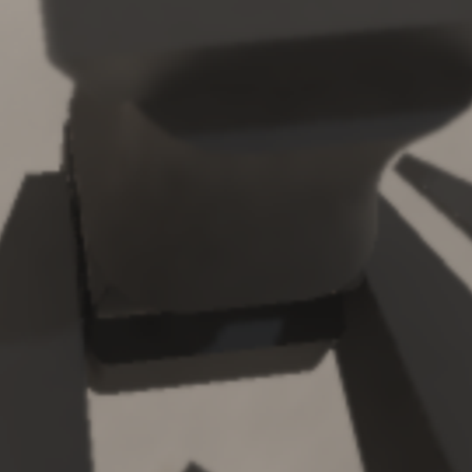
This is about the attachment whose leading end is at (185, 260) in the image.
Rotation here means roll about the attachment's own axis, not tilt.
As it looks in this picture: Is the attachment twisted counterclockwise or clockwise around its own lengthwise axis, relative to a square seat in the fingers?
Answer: counterclockwise
